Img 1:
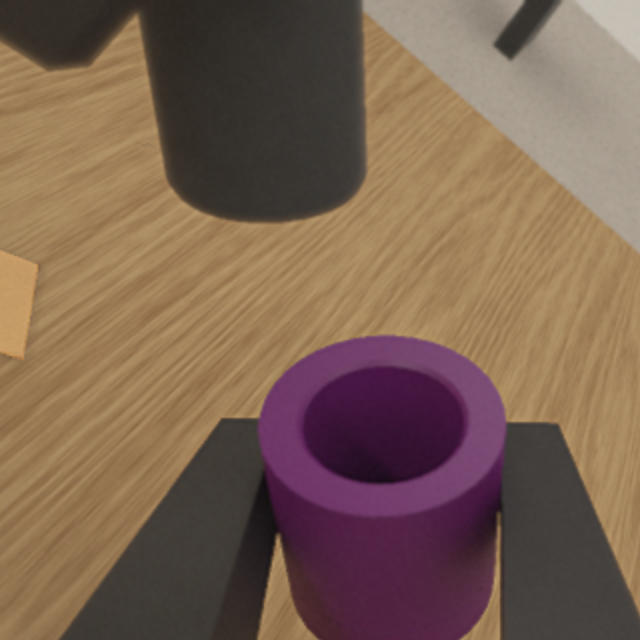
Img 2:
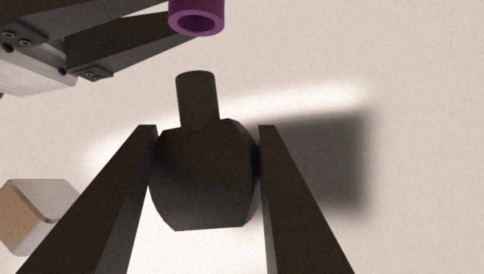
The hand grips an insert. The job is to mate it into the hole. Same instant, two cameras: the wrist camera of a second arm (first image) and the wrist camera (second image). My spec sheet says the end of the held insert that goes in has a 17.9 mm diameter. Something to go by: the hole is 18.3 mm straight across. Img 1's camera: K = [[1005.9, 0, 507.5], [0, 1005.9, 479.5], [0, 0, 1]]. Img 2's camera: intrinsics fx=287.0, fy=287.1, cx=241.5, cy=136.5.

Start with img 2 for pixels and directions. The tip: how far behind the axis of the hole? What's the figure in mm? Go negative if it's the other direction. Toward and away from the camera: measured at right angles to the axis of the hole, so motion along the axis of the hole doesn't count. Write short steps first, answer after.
Img 2: tip at (194,76), hole at (196,24)
Img 1: tip at (268,177), hole at (383,418)
Let g be the gap along the axis, d the offset away from img 2's camera, and s the offset to the right in img 2
s ≈ -0.5 mm
In img 2 it looks 22.1 mm out along the axis: 0.9 g + 0.44 d = 22.1
In img 1 it looks -9.1 mm across the axis (right is positive): 0.91 d + 0.41 s = -9.1
Solving: g = 29.3 mm, d = -9.8 mm
Answer: -9.8

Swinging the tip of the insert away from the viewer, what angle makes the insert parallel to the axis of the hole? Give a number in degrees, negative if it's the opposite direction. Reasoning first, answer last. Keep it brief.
If it were straight, the insert would be seen about 73° from end-on
It's seen about 72° from end-on
Its back end leans 73 - 72 = 1° toward the viewer, so its tip points away from the viewer
Answer: -1

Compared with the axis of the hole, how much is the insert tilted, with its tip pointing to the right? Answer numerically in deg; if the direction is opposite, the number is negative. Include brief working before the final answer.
Tip at (194,76)
50 mm back along its center line: (208,187)
If it were straight, that would be at (193,188)
The difference has a component of 15.1 px to the right
At about 2.31 px/mm, that's 15.1 / 2.31 = 6.5 mm
Its back end leans asin(6.5 / 50) = 7° that way, so its tip points to the left
Answer: -7
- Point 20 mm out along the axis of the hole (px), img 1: (375,279)
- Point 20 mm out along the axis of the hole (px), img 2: (196,63)
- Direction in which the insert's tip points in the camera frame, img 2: [-0.14, -0.99, 0.09]
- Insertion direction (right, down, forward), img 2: [0.00, -1.00, 0.09]
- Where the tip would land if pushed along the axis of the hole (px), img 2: (195,14)
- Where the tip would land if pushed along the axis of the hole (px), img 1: (302,400)

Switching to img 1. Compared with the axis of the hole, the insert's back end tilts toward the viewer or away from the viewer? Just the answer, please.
Away

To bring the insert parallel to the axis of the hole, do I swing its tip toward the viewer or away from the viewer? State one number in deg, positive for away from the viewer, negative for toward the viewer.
7
